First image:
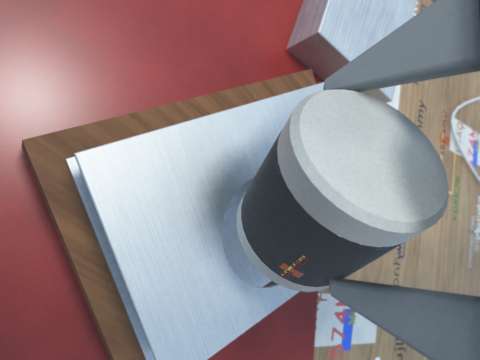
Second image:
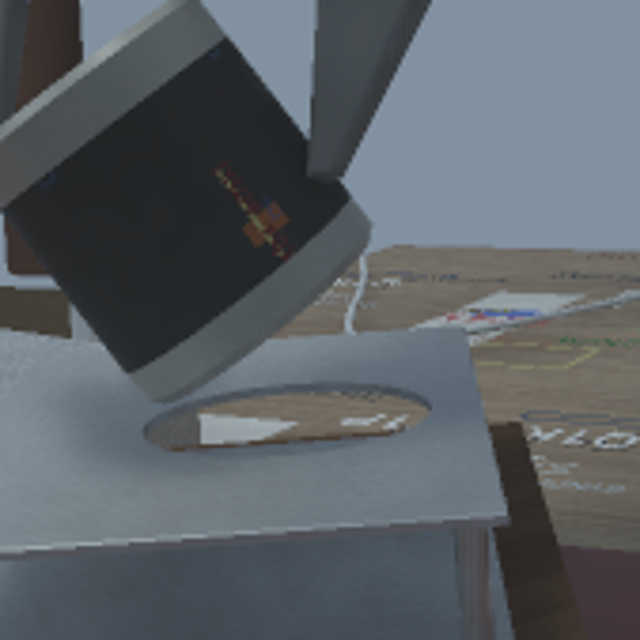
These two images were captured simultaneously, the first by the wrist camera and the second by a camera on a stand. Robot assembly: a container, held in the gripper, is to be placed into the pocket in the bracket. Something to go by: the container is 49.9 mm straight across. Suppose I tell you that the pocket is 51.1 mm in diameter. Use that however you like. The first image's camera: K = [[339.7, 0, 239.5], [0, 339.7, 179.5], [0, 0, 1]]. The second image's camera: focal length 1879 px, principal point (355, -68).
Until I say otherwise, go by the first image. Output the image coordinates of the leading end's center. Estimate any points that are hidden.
(294, 231)

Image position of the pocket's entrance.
(270, 230)

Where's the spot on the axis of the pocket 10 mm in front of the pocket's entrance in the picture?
(285, 232)

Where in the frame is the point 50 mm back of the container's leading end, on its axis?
(365, 157)

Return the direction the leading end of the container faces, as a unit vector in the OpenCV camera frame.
[-0.29, 0.54, 0.79]

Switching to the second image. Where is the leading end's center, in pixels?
(267, 318)

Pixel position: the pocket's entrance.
(287, 417)

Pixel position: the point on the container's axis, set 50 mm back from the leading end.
(93, 94)

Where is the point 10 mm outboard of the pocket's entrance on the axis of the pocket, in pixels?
(283, 360)

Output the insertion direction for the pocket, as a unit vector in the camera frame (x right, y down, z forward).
[0.08, 1.00, -0.01]

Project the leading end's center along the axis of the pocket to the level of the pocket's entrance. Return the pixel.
(274, 420)

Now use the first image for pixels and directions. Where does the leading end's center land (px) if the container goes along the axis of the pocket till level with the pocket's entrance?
(266, 227)

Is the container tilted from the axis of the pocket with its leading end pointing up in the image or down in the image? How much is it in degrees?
down, 28.1 degrees

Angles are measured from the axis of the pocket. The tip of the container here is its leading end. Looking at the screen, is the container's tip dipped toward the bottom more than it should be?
Yes

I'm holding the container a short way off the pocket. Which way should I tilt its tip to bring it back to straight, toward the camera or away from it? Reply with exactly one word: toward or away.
toward

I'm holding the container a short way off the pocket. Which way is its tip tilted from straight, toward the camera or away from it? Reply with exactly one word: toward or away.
away

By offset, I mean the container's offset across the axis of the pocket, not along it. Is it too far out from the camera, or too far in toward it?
Too far in toward the camera, 2 mm.

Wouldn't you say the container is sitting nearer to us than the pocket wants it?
Yes

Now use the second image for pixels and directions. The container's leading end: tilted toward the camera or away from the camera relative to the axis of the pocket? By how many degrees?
toward, 2.2 degrees
